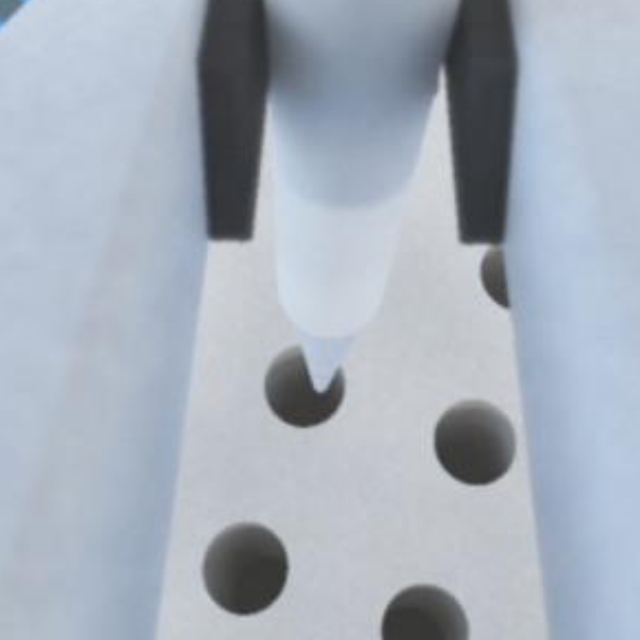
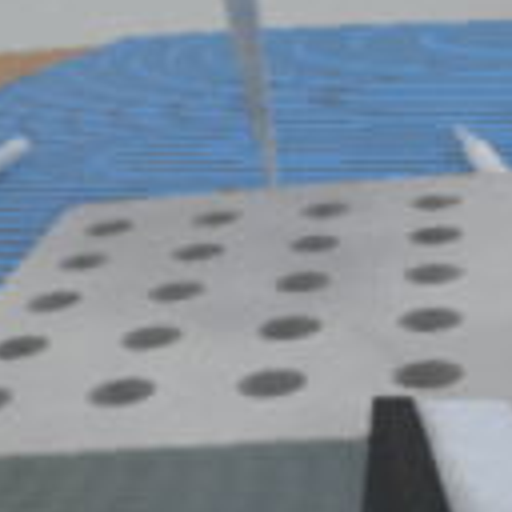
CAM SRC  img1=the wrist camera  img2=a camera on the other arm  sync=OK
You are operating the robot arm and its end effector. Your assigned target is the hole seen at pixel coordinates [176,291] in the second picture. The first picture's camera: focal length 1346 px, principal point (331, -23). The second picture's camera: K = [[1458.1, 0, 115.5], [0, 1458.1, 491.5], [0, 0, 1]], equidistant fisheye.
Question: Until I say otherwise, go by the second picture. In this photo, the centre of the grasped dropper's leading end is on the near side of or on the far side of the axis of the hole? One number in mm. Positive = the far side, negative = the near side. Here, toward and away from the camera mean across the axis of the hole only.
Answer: -1.4
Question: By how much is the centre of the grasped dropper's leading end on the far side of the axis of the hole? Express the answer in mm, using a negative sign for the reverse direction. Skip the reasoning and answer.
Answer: -1.4
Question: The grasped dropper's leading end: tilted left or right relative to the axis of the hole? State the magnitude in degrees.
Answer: right, 2.4 deg
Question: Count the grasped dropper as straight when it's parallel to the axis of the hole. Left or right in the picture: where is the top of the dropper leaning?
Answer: Left
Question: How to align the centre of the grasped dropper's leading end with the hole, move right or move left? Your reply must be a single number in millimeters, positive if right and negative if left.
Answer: -18.2
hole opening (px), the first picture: (475, 441)
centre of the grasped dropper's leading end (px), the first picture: (320, 385)
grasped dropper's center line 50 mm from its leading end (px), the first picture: (332, 271)
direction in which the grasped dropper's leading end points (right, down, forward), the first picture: [-0.02, 0.44, 0.90]
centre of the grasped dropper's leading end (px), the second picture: (275, 193)
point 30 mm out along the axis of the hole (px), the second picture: (148, 114)
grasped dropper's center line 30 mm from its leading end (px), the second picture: (242, 10)
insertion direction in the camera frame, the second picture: [0.16, 0.89, 0.43]
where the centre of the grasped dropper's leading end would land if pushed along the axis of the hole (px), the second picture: (286, 279)
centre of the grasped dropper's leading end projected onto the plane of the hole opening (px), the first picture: (323, 410)
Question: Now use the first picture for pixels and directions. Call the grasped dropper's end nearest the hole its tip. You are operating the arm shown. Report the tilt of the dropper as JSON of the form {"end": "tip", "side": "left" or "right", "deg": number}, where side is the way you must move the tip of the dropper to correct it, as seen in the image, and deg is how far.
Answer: {"end": "tip", "side": "right", "deg": 2.2}
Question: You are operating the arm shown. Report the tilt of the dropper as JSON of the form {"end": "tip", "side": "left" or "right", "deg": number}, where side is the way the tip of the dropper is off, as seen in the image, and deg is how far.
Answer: {"end": "tip", "side": "left", "deg": 2.2}
